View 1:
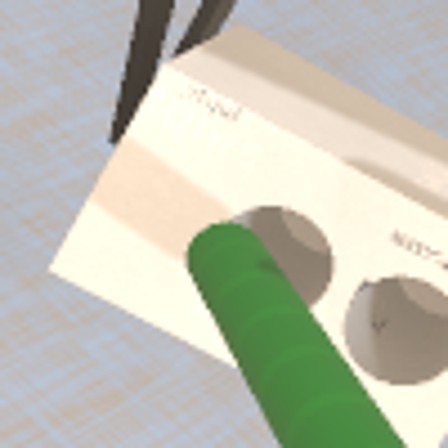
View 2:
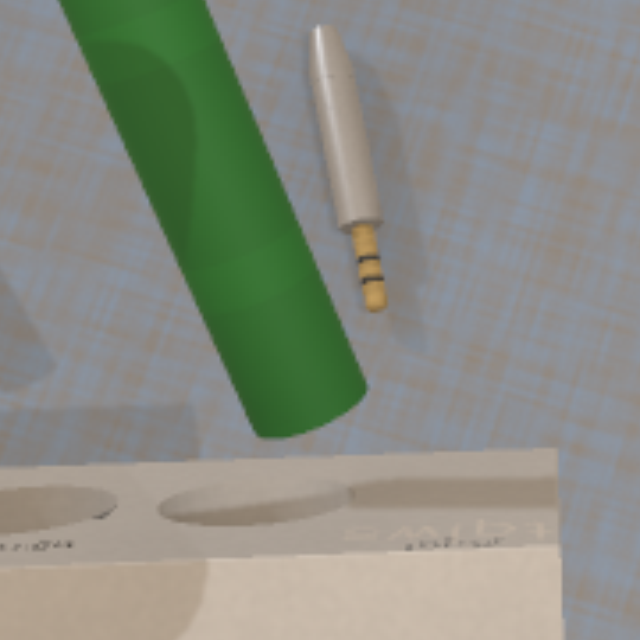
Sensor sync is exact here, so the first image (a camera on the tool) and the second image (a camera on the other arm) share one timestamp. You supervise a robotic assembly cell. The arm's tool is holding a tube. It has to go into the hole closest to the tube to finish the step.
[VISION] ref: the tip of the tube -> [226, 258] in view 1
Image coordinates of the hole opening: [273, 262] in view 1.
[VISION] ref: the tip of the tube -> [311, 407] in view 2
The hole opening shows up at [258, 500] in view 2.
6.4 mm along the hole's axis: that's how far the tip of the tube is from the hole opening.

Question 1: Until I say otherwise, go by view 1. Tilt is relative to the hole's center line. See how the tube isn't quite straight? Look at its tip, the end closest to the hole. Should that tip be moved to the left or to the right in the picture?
Right
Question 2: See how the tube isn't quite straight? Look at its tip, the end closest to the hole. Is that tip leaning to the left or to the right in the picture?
Left
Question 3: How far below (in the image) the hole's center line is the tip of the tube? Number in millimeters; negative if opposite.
-2.2
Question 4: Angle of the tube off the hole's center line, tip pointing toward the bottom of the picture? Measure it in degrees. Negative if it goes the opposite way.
1
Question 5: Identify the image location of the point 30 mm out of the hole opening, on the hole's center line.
[196, 336]
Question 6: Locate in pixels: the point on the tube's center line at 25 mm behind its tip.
[256, 308]
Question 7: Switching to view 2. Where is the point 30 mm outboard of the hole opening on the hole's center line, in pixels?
[235, 62]
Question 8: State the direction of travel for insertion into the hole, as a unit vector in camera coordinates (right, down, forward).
[0.02, 0.99, 0.12]
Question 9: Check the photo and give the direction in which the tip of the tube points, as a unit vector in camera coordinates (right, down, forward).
[0.31, 0.89, 0.34]
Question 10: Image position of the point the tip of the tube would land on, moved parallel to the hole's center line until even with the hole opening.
[315, 498]
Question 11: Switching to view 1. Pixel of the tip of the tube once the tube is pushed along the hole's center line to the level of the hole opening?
[241, 244]
